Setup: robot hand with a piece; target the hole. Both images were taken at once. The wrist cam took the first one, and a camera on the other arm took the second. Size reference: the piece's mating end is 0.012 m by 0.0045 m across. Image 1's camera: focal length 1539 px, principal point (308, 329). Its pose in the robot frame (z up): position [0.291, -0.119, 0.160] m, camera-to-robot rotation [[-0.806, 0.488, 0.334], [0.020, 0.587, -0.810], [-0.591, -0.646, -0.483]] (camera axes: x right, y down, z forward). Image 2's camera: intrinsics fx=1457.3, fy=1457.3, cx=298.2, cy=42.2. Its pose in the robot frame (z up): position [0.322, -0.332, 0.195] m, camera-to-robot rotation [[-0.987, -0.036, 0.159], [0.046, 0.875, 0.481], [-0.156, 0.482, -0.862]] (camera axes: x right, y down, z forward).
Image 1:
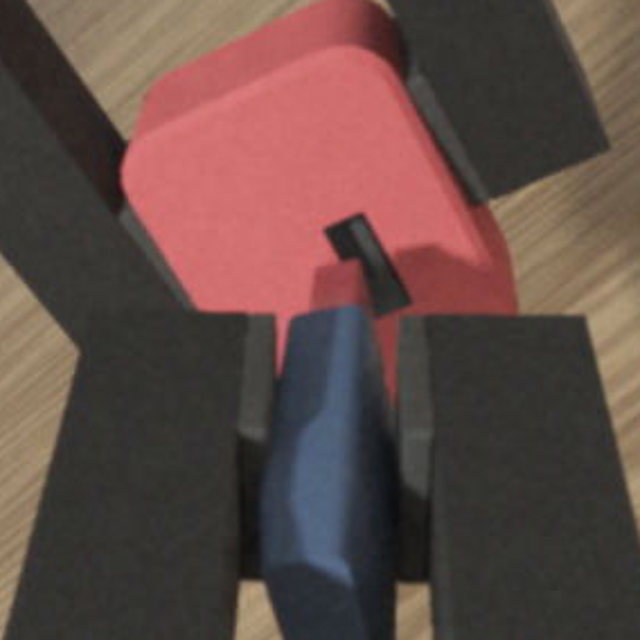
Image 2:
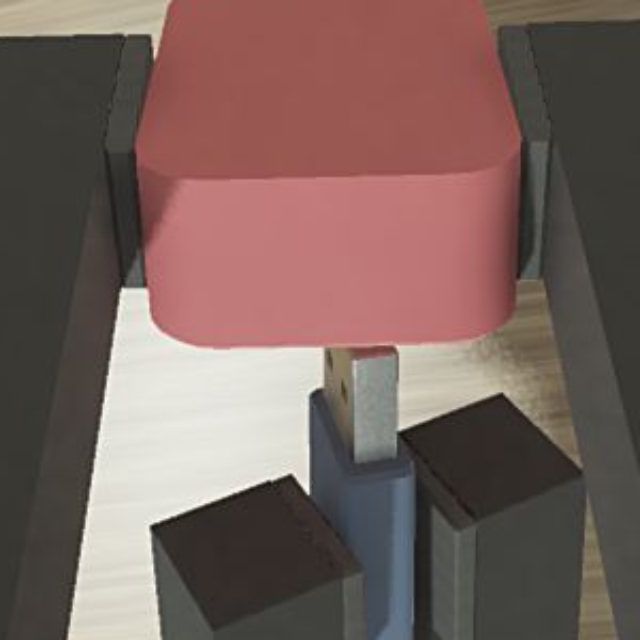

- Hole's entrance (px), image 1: (368, 266)
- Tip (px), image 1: (350, 315)
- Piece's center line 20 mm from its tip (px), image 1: (341, 430)
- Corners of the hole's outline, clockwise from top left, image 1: (320, 228), (363, 210), (415, 303), (373, 321)
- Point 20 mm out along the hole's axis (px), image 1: (368, 373)
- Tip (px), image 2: (359, 321)
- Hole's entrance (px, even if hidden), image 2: (367, 206)
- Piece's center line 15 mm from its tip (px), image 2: (359, 451)
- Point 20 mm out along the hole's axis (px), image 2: (370, 381)
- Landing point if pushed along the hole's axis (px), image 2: (357, 216)
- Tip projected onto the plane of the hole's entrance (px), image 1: (352, 257)
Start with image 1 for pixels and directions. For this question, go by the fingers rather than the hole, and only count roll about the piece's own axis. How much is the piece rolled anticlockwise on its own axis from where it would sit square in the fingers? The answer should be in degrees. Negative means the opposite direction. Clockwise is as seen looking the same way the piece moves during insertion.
14
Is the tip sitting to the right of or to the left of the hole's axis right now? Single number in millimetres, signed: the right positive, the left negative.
-2
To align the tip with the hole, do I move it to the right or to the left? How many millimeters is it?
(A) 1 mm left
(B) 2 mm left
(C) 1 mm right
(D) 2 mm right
D
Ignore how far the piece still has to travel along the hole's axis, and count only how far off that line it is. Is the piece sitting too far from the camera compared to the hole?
No
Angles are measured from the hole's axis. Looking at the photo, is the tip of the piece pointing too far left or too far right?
It's pointing too far right.
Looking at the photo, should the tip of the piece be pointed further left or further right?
It should be pointed further left.
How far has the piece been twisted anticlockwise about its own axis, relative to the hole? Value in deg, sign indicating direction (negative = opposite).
-13
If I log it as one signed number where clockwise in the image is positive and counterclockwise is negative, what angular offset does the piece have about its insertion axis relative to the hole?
13°
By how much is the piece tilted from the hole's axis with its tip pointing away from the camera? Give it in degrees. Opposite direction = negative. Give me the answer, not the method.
2
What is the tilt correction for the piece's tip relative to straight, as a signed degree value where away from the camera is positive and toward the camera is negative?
-2°
